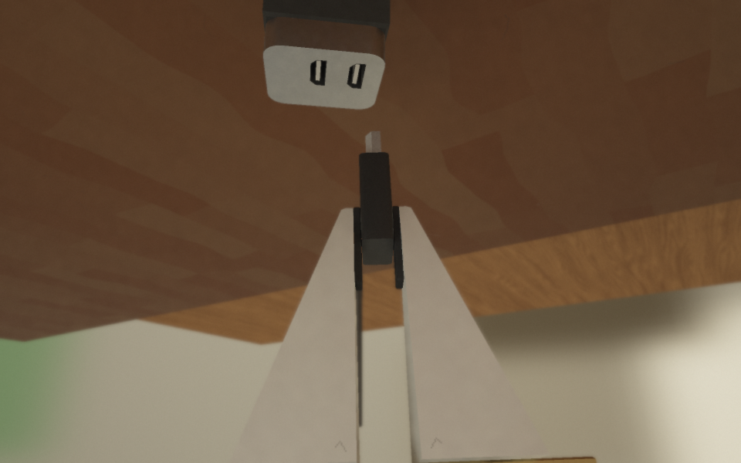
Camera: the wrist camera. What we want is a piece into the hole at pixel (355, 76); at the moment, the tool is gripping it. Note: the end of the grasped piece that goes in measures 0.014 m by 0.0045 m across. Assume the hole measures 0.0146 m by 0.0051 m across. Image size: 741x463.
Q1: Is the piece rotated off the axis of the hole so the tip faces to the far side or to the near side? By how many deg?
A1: far side, 13.8°

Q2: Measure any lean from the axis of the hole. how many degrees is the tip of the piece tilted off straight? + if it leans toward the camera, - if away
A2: -13.8°

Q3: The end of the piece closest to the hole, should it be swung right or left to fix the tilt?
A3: It should be swung right.

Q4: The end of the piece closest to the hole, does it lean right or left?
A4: It leans left.

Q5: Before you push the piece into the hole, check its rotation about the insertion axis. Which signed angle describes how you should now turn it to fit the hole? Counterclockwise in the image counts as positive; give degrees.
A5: -7.9°

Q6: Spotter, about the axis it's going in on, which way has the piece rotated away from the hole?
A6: Counterclockwise
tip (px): (372, 145)
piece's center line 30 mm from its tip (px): (376, 227)
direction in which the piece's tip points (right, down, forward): [-0.03, -0.87, 0.48]
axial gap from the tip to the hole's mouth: 25 mm
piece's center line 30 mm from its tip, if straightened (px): (371, 236)
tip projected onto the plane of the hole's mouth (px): (373, 75)
